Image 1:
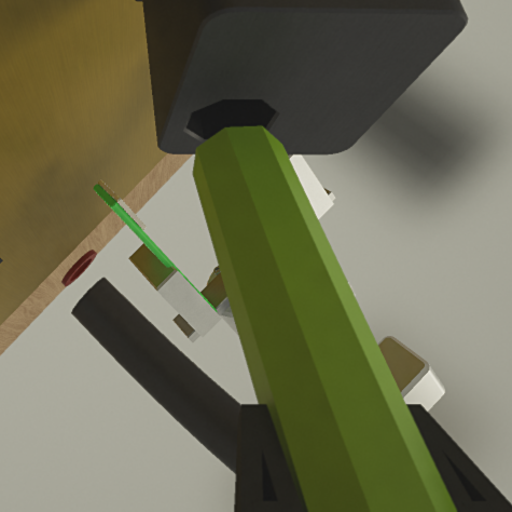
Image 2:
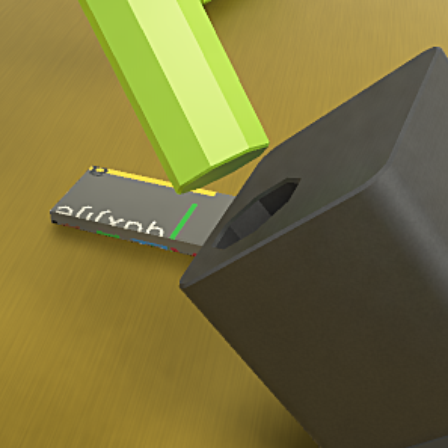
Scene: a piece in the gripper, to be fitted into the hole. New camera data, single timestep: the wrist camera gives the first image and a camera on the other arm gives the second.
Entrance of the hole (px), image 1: (230, 122)
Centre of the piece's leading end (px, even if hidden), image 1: (236, 157)
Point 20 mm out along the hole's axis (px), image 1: (243, 194)
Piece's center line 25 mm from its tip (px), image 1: (266, 238)
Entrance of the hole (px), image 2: (255, 213)
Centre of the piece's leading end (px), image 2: (223, 170)
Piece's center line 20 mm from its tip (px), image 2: (180, 84)
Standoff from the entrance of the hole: 11.0 mm
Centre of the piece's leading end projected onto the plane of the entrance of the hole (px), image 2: (255, 210)
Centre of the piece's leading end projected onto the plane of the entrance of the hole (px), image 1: (229, 118)
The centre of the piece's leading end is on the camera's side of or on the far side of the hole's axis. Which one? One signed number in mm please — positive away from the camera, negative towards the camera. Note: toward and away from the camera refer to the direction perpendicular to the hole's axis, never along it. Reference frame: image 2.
2.0
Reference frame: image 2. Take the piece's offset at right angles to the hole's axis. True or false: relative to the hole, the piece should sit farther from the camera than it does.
False
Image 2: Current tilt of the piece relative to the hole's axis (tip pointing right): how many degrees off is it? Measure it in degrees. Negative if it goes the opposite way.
-12.1
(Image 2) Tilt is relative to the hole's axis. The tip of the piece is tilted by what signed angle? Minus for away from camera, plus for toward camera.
+16.6°
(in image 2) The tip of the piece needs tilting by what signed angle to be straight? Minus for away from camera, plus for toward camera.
-16.6°
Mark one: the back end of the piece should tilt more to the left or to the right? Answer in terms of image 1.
left
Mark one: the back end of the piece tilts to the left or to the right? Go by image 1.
right
